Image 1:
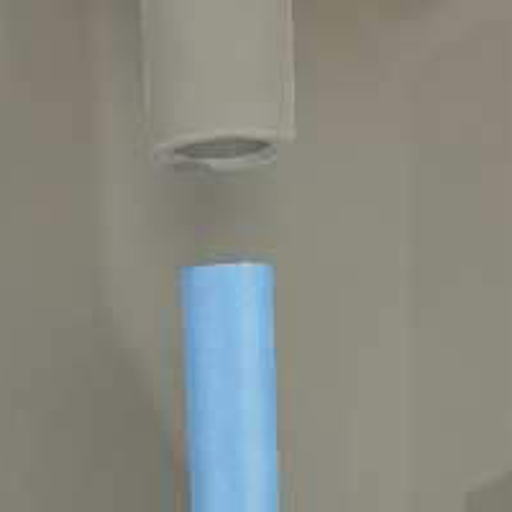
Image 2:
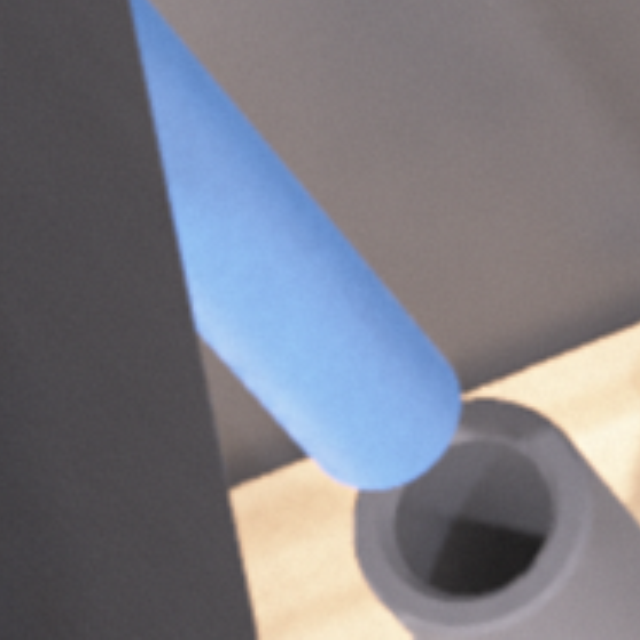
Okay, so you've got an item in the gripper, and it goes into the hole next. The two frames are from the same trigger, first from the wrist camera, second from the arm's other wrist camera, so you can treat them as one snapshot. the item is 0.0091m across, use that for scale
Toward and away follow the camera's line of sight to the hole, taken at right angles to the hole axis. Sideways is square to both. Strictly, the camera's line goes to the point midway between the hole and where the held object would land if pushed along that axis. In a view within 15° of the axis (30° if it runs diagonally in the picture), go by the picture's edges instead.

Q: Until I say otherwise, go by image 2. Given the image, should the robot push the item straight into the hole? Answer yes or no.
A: Yes. It's lined up and straight, so push it straight in.
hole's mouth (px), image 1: [221, 154]
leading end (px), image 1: [226, 270]
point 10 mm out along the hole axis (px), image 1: [225, 261]
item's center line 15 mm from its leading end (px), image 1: [231, 422]
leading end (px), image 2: [381, 411]
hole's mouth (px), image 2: [466, 510]
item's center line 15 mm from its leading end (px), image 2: [253, 263]
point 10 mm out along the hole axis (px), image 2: [388, 418]
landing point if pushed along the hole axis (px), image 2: [466, 510]
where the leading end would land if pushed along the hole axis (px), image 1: [221, 154]
